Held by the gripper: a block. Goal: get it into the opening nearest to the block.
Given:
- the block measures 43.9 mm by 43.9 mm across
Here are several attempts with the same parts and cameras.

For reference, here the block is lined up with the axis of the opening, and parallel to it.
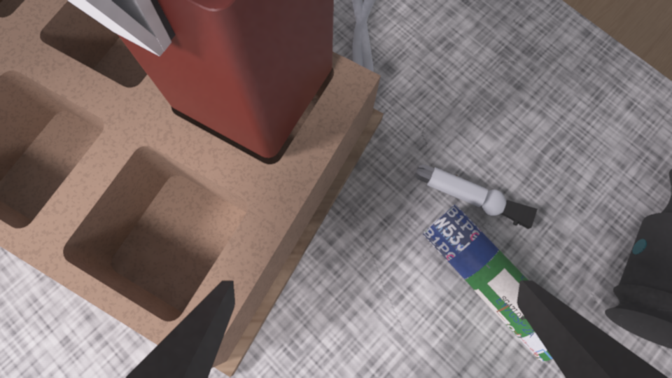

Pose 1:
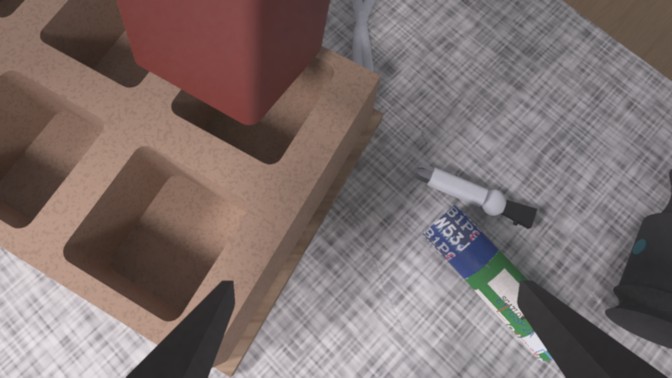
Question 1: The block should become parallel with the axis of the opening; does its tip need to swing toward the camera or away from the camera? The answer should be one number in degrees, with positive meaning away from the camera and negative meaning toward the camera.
+10
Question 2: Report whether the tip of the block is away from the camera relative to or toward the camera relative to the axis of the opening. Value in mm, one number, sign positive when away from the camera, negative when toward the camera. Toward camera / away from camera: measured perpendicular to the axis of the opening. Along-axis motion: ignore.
+3.0
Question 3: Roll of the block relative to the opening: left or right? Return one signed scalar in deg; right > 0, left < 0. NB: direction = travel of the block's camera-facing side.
0
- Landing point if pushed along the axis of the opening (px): (244, 83)
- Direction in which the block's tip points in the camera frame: [-0.17, 0.49, 0.86]

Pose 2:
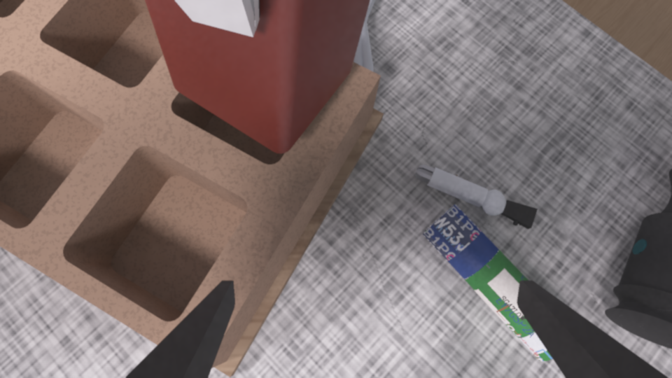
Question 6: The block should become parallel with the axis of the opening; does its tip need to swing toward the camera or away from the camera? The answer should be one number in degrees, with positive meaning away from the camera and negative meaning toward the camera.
+4
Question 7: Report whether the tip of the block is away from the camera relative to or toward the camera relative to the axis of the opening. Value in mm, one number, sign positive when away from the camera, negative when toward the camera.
-4.5
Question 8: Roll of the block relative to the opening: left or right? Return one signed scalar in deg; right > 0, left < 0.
-3
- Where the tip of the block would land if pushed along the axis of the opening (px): (271, 95)
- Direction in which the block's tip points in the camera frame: [-0.14, 0.38, 0.91]
